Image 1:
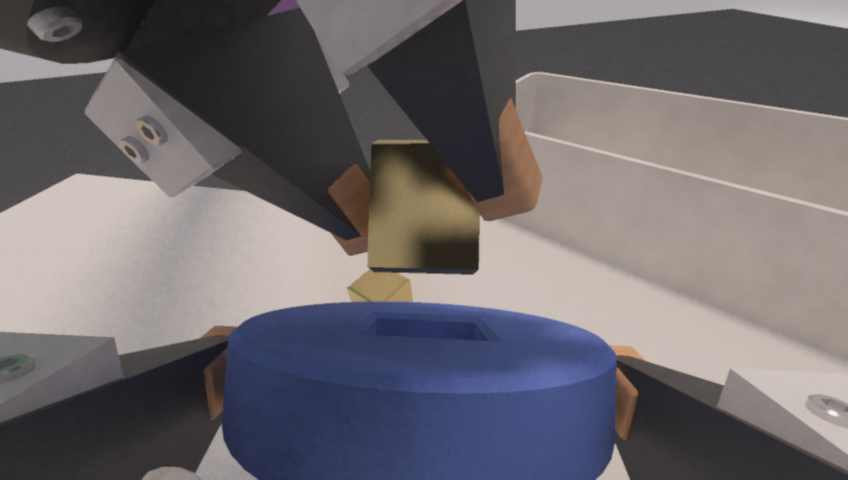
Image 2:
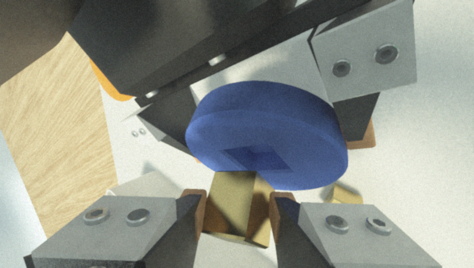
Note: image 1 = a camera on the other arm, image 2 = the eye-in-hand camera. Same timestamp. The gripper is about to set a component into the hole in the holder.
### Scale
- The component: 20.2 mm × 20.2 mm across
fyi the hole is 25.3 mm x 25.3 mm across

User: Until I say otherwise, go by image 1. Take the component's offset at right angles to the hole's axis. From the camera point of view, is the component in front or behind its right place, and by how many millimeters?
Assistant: In front, 5.2 mm

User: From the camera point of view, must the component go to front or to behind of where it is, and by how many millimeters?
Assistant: To behind, 5.2 mm

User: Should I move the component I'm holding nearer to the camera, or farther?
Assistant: I should move it farther.
